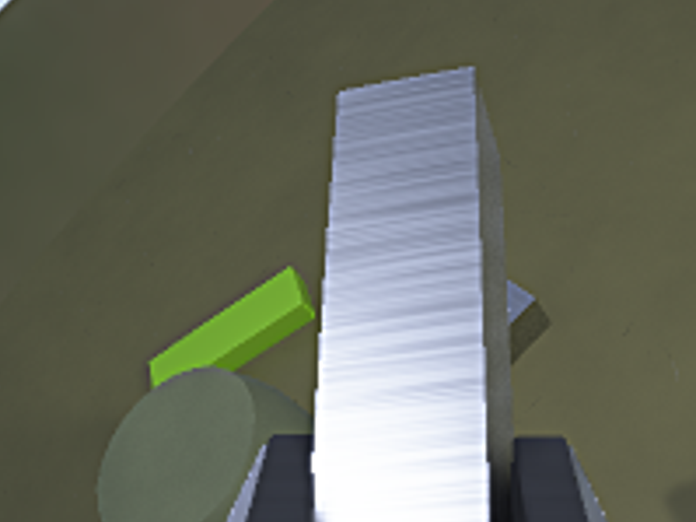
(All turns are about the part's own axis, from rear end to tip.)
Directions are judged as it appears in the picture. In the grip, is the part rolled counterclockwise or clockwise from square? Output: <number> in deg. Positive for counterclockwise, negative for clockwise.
15
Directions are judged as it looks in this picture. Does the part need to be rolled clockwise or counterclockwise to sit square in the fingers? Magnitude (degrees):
15° clockwise
